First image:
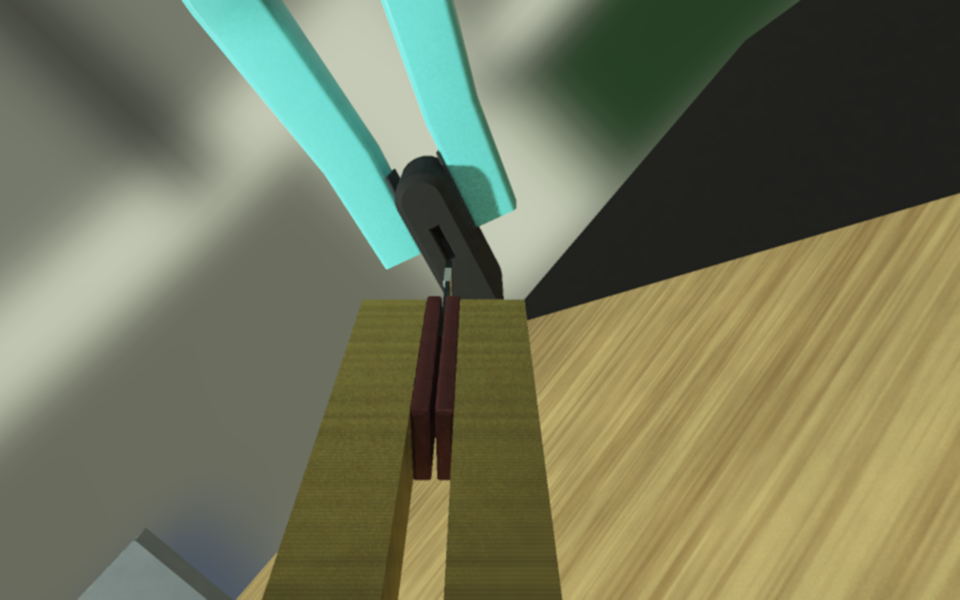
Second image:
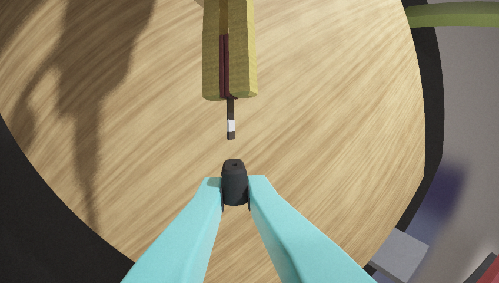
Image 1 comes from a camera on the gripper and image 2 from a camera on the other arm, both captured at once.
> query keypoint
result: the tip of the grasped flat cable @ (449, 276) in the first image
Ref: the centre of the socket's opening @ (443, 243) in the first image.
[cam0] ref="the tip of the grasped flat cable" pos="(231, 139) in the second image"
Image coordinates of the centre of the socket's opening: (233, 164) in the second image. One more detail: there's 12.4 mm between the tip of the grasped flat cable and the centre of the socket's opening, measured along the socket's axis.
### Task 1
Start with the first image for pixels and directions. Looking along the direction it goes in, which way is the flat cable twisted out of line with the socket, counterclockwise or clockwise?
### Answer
It's twisted 26° clockwise out of line.
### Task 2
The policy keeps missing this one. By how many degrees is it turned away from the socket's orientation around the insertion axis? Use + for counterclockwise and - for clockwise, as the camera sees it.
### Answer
-26°
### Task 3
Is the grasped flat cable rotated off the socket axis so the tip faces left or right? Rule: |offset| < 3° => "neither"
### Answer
neither
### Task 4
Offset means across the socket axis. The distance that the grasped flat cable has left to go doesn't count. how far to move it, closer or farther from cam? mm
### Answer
closer, 1.8 mm
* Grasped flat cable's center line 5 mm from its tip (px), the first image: (448, 287)
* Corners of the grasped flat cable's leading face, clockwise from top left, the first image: (445, 259), (452, 259), (452, 293), (446, 293)
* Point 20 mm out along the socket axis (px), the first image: (438, 283)
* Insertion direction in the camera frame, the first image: [0.00, -0.43, 0.90]
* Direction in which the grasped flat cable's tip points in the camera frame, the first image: [0.00, -0.43, 0.90]
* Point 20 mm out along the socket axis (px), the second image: (232, 124)
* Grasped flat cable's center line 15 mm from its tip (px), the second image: (230, 109)
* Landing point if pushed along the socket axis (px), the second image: (232, 163)
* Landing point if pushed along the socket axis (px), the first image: (451, 252)
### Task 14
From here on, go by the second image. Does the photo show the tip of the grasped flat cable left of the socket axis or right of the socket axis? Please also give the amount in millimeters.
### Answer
0.6 mm left
